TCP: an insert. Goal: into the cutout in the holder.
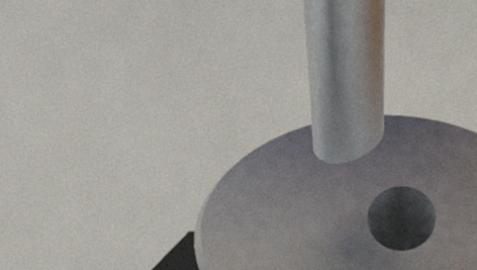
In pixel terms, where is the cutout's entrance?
(401, 216)
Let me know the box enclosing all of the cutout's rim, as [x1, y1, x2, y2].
[367, 186, 435, 250]
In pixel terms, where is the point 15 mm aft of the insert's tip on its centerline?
(346, 47)
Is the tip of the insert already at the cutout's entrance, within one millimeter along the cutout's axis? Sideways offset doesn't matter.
No
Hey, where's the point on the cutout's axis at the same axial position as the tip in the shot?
(401, 157)
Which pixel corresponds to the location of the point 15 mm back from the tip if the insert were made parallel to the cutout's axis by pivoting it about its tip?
(343, 48)
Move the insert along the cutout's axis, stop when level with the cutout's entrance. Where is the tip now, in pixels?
(353, 200)
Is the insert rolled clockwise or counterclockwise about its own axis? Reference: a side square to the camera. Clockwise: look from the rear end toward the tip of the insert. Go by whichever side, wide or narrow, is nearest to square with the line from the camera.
Clockwise
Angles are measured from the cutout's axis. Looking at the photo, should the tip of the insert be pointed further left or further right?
It should be pointed further right.
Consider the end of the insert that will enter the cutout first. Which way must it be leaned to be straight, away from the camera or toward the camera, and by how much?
Away from the camera, 2°
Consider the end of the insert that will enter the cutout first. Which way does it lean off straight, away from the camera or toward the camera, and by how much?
Toward the camera, 2°
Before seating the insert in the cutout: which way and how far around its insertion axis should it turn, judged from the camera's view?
counterclockwise 27°
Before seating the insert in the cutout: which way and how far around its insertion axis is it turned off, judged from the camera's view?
clockwise 27°
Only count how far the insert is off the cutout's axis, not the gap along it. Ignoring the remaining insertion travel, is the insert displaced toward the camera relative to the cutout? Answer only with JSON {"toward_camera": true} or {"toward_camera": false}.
{"toward_camera": false}
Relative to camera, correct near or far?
Near
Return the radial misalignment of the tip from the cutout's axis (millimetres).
8.7
